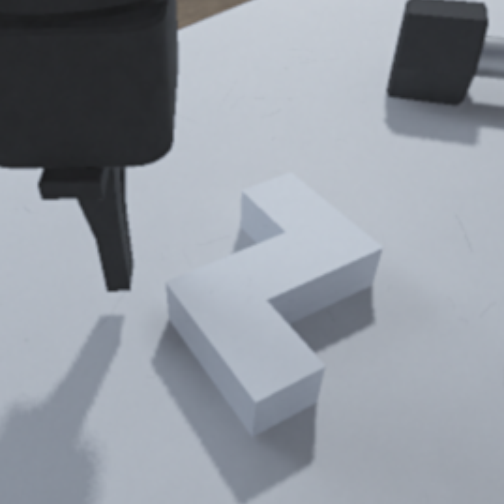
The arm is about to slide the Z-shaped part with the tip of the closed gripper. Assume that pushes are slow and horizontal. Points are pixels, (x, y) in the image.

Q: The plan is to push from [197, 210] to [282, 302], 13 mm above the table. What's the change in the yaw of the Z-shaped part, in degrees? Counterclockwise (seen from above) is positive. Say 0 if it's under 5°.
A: 20
